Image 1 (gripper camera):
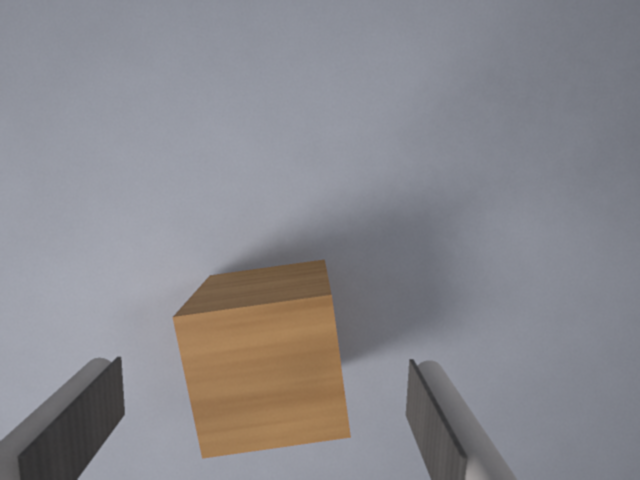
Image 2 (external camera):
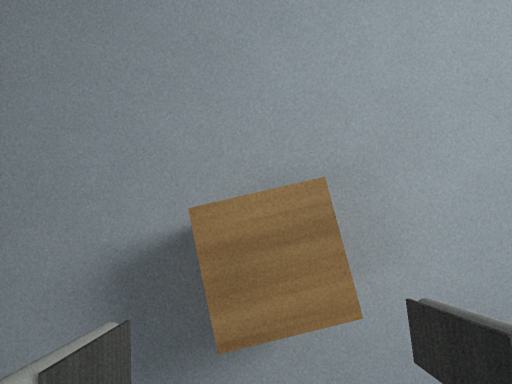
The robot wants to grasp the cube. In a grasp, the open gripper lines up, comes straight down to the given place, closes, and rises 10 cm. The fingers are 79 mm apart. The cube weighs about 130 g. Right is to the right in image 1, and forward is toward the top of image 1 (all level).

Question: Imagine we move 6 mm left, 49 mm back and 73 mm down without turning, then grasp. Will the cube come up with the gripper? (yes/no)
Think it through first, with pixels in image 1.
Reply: Open fingertips: (187, 401) and (354, 402)
Their height above the table: 26 mm
Way in: clear.
The fingers overlap it by 33 mm from their tips.
Width at the pads: 59 mm
Once gripped, the pads press on it head-on.
Weight: about 130 g
Center of mass: (271, 346), 28 mm horizontally from the middle of where it's gripped
The pads can hold that.
Answer: yes
